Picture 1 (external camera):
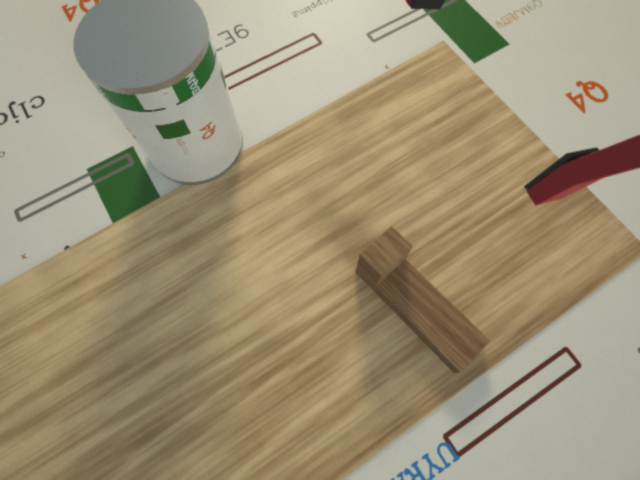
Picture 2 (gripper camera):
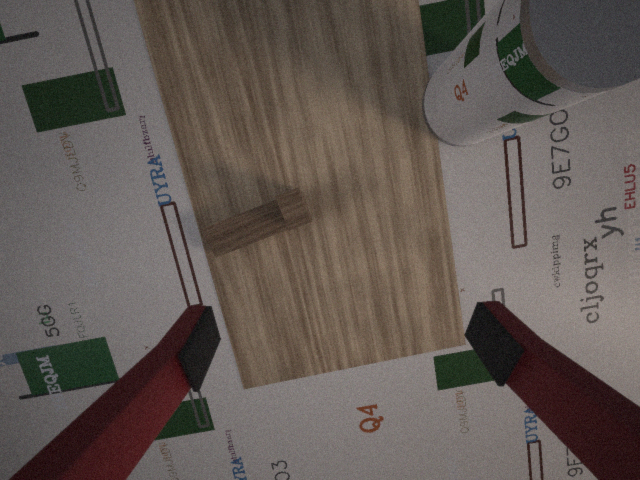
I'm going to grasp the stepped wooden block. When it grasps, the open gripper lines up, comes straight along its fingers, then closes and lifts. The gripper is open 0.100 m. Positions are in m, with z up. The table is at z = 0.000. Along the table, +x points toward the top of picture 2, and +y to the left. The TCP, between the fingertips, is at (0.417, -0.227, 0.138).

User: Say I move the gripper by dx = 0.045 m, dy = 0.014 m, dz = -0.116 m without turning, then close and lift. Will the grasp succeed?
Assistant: Yes
